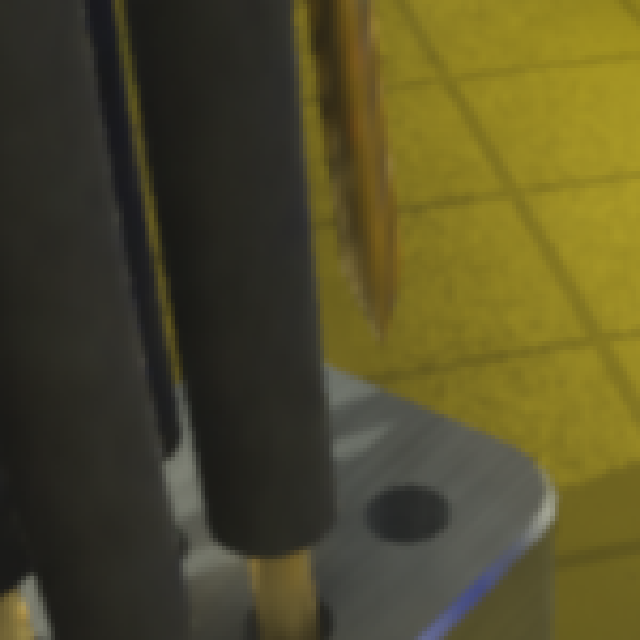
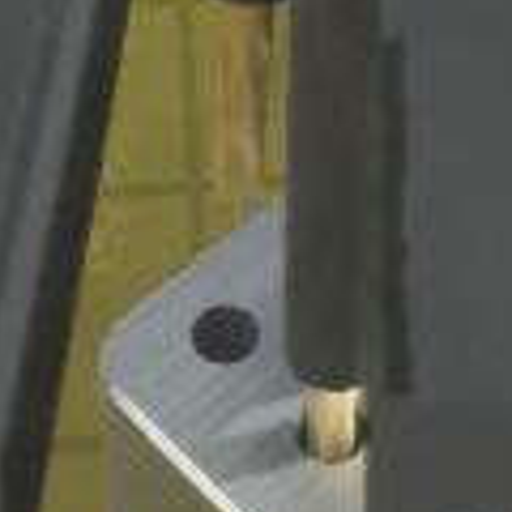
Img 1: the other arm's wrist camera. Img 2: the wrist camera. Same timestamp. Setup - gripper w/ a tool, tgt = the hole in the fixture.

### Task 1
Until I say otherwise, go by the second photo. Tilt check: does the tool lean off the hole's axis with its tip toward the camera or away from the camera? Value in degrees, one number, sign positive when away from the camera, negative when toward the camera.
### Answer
4
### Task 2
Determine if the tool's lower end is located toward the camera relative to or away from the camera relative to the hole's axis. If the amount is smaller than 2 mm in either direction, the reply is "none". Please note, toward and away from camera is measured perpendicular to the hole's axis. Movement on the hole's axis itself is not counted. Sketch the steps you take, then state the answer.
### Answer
The second photo: tip at (234, 224), hole at (225, 334)
The first photo: tip at (382, 340), hole at (407, 513)
Let g be the gap along the axis, d the offset away from the second photo's camera, and s the offset to the right in the second photo
s ≈ 1.0 mm
In the second photo it looks 9.9 mm out along the axis: 0.63 g + 0.78 d = 9.9
In the first photo it looks 13.3 mm out along the axis: 0.74 g - 0.67 d - 0.09 s = 13.3
Solving: g = 17.1 mm, d = -1.1 mm
Answer: none
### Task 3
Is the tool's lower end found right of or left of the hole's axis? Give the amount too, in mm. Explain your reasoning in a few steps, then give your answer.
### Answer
Tip at (234, 224), hole at (225, 334)
Gap along the axis ≈ 17.1 mm
Pushed straight in, it lands at (234, 343)
Its miss has a component of 9.7 px right
Scale that way ≈ 9.69 px/mm
Offset = 9.7 / 9.69 = 1.0 mm
Answer: 1.0 mm right
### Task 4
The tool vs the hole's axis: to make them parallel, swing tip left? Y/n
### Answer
no
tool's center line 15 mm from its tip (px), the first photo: (360, 166)
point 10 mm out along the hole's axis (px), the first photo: (402, 420)
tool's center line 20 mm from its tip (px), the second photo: (244, 83)
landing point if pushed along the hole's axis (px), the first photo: (393, 507)
